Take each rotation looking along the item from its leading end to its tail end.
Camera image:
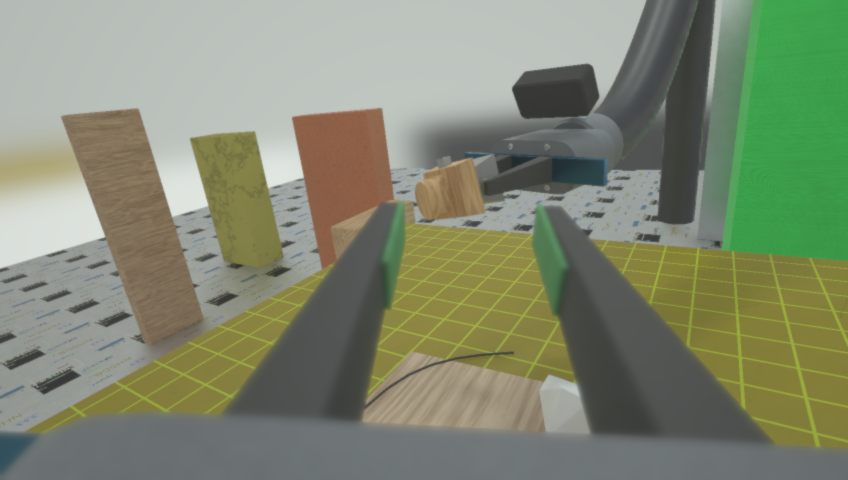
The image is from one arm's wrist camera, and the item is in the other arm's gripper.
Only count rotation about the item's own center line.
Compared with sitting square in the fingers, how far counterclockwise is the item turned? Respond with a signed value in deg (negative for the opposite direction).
13
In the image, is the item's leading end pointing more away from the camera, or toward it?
toward
